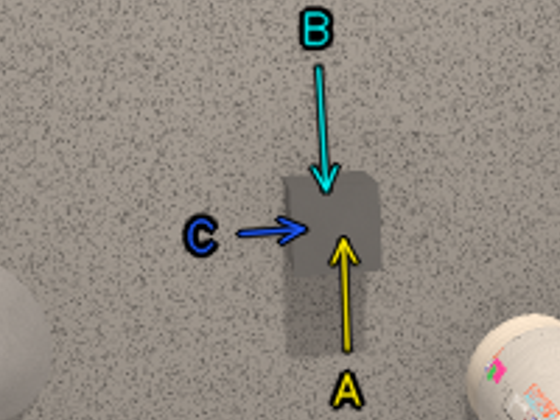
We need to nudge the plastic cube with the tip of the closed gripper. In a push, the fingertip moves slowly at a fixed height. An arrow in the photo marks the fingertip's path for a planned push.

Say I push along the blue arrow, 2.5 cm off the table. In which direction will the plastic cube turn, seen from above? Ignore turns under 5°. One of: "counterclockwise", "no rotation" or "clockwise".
no rotation
